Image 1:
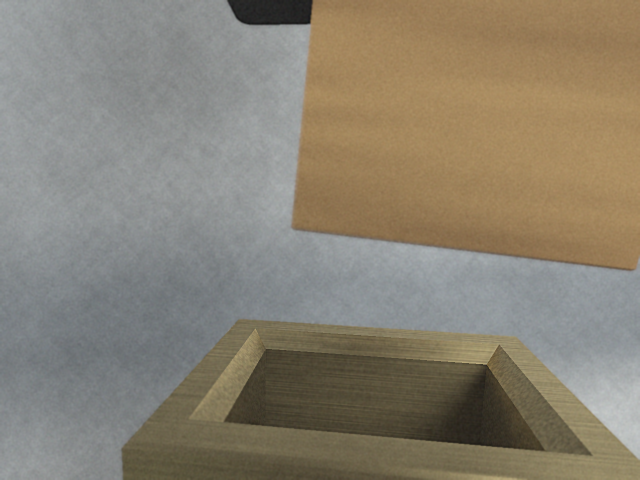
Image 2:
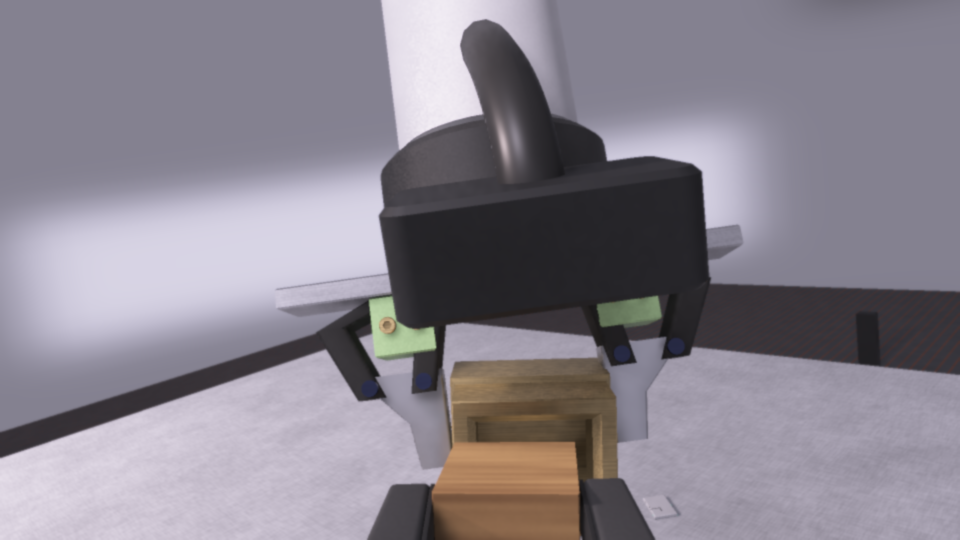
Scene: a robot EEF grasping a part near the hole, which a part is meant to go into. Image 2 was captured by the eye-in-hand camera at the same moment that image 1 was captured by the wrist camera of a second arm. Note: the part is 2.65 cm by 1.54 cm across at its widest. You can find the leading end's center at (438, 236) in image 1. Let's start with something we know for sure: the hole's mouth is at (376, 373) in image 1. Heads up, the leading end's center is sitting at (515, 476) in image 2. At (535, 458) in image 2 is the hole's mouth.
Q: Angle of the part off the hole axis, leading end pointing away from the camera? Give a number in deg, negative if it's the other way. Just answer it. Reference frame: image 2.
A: 1
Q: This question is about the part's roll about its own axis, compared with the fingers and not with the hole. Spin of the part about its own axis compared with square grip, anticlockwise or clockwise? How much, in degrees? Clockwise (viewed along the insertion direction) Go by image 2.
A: 0°
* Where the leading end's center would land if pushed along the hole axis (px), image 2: (513, 452)
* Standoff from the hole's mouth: 16 mm
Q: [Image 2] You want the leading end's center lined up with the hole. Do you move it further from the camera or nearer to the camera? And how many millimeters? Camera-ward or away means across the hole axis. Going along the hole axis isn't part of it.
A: 2 mm further
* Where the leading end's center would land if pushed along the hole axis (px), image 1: (427, 385)
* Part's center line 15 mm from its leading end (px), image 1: (464, 74)
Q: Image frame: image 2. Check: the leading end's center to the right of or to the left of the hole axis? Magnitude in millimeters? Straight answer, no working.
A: 5 mm left
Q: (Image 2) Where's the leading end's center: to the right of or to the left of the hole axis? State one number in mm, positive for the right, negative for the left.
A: -5
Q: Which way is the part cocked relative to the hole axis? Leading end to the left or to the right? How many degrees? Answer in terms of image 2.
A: 5° right
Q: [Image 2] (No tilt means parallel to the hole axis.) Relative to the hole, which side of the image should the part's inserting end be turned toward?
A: Left
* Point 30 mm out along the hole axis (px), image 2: (543, 510)
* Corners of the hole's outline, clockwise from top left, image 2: (475, 424), (593, 421), (595, 492), (477, 494)
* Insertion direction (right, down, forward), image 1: [-0.03, 0.99, 0.15]
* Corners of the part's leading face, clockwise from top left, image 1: (290, 230), (313, 213), (543, 240), (635, 272)
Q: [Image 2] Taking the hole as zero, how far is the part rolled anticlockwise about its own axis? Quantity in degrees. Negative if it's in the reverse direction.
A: 0
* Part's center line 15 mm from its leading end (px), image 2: (511, 503)
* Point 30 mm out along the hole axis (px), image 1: (390, 84)
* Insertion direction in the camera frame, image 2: [0.02, -0.07, 1.00]
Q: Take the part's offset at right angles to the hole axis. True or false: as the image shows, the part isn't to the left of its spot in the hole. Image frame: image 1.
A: True
